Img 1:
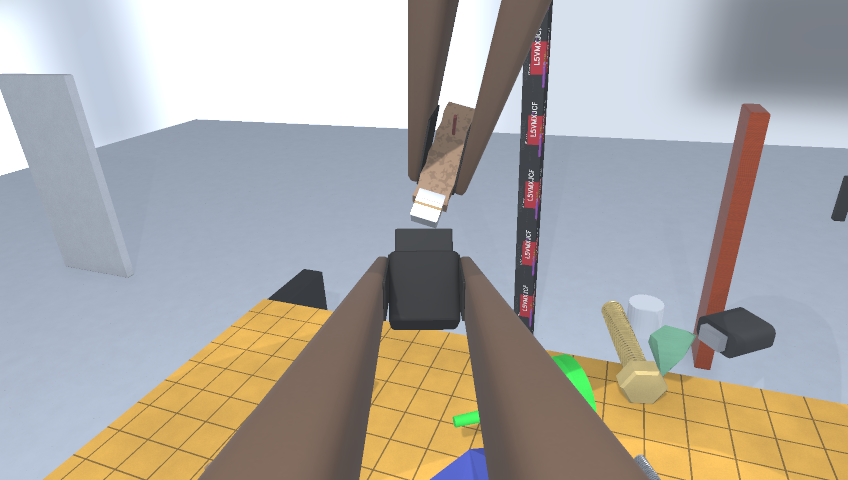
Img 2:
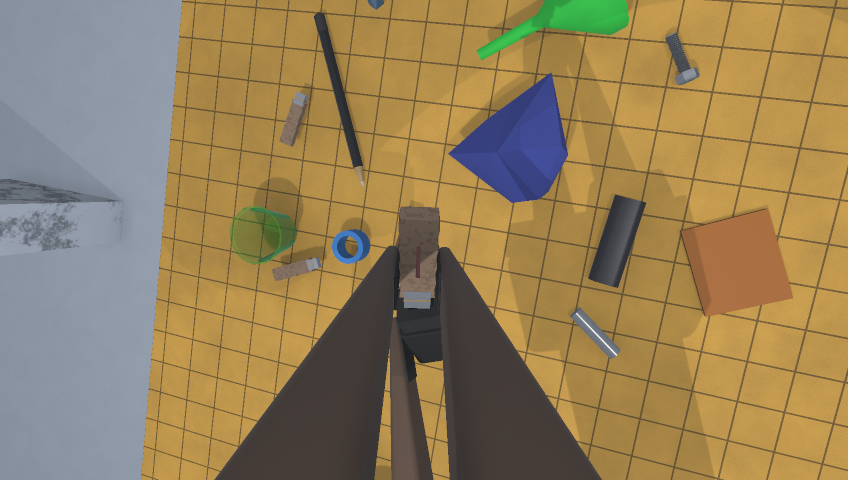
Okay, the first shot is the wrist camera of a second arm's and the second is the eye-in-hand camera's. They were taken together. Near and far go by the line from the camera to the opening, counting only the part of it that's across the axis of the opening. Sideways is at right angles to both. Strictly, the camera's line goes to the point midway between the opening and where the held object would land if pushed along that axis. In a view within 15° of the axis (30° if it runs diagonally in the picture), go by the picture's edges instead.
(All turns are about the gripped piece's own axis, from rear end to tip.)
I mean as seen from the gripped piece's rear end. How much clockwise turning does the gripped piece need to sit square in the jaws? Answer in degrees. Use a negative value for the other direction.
0

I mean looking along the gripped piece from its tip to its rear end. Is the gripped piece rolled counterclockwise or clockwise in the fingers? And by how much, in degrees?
0°
